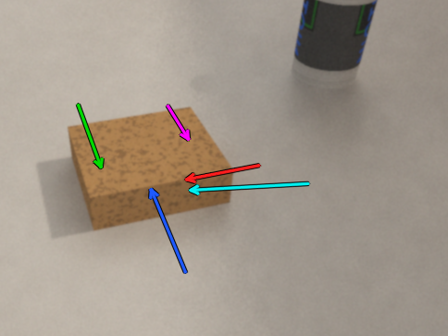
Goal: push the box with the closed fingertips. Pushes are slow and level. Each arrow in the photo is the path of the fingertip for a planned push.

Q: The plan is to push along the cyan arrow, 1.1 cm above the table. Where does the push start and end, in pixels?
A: From (308, 183) to (190, 190)

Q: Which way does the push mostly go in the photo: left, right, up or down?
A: left

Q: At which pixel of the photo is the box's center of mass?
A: (146, 163)

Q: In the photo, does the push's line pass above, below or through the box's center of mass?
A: Below it

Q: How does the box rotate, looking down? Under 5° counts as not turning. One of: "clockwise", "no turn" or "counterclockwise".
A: clockwise
